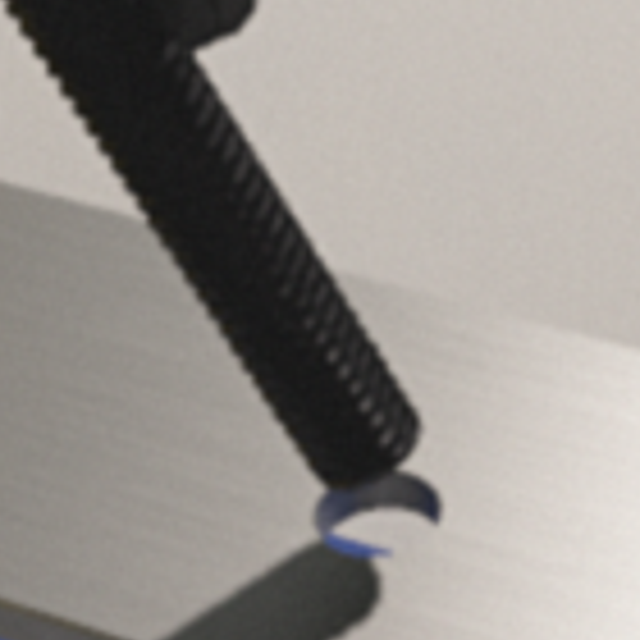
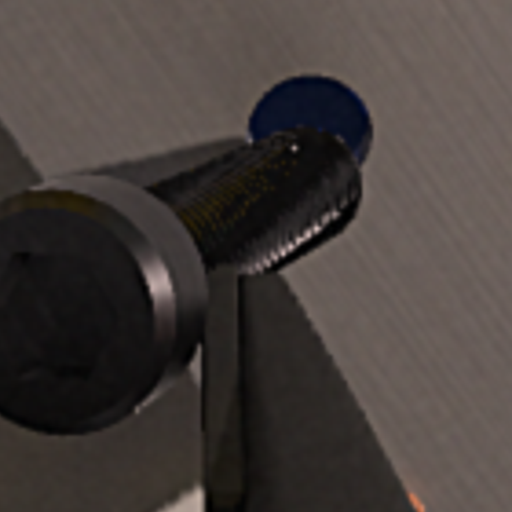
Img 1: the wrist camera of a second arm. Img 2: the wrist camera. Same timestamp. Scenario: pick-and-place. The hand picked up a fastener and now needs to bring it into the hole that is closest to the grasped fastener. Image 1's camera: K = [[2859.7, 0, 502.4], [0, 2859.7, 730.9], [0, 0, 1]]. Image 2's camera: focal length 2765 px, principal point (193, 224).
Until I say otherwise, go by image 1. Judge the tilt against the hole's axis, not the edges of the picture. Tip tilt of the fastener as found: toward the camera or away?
As found, the tip is tilted 6° toward the camera.
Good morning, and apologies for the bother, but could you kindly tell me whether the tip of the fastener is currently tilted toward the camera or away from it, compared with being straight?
Toward
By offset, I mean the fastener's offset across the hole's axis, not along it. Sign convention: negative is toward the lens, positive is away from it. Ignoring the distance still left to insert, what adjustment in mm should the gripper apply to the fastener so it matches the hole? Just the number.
1.2
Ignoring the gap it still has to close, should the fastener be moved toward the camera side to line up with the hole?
No
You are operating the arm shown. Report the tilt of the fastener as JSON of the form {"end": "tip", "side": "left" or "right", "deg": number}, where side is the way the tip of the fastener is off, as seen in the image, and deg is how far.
{"end": "tip", "side": "right", "deg": 21}
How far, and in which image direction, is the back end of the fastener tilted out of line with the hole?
21° to the left
